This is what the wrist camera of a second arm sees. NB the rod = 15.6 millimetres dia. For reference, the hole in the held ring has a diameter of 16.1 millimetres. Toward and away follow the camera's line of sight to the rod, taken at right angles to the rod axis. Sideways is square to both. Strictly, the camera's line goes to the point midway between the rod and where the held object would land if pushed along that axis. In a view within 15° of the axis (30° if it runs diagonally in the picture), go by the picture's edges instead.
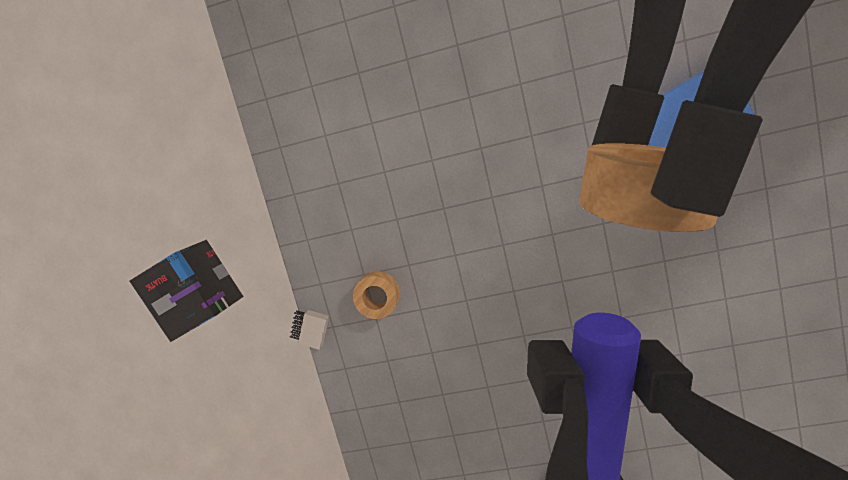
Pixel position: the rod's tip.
(607, 323)

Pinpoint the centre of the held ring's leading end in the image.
(644, 211)

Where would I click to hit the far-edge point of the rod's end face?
(609, 313)

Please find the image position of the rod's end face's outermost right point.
(633, 327)

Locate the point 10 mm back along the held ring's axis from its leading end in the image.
(653, 167)

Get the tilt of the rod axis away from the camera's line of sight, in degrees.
64.2

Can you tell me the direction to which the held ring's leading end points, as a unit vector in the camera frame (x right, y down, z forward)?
[-0.06, 0.94, 0.34]

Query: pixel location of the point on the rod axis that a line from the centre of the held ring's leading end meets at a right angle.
(622, 209)

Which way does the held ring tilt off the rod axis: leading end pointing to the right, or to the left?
Left

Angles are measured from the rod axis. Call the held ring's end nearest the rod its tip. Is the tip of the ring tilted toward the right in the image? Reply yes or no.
no

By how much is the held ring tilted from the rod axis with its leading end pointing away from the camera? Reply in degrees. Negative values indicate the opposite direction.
0.1
